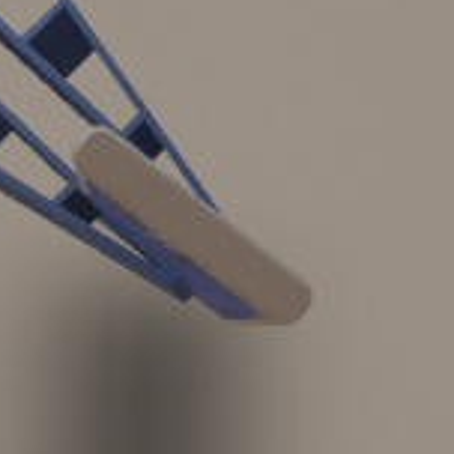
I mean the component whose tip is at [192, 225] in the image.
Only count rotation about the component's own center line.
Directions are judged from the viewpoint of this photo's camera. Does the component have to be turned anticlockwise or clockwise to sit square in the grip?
clockwise
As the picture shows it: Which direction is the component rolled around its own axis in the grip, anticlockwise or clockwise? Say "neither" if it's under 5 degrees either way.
anticlockwise
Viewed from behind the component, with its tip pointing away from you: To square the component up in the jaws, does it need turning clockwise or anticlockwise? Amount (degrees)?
anticlockwise, 7 degrees
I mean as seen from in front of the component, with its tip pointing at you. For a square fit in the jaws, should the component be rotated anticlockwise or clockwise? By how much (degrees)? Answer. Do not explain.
clockwise, 7 degrees
